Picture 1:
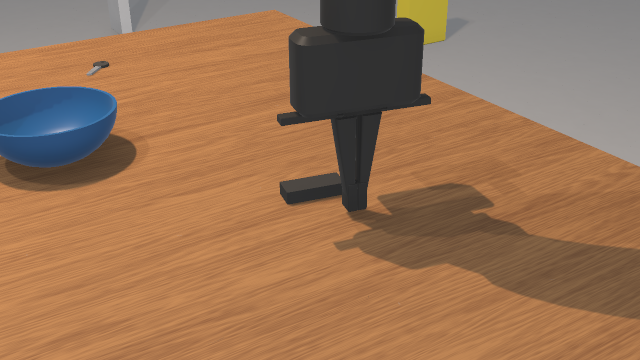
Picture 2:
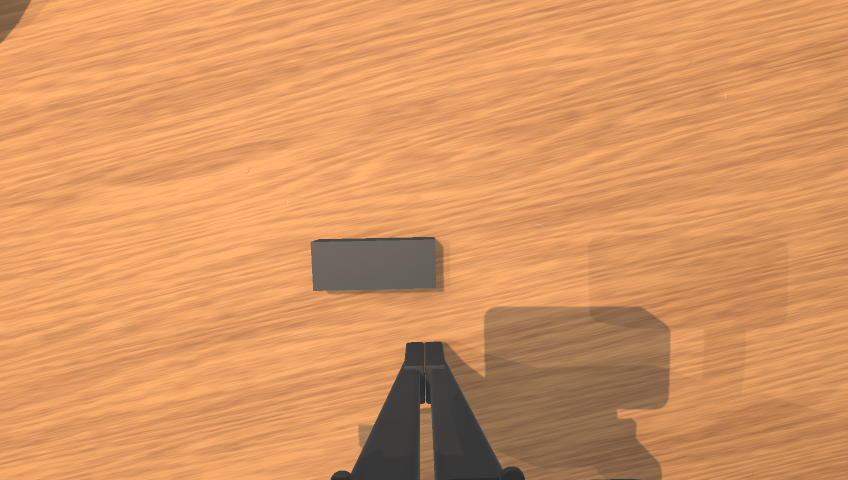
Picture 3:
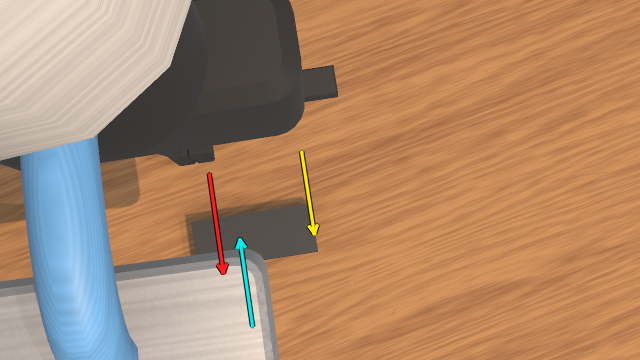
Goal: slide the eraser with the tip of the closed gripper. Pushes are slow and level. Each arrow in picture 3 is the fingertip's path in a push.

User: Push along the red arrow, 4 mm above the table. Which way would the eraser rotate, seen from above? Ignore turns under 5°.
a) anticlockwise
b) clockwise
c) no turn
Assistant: a
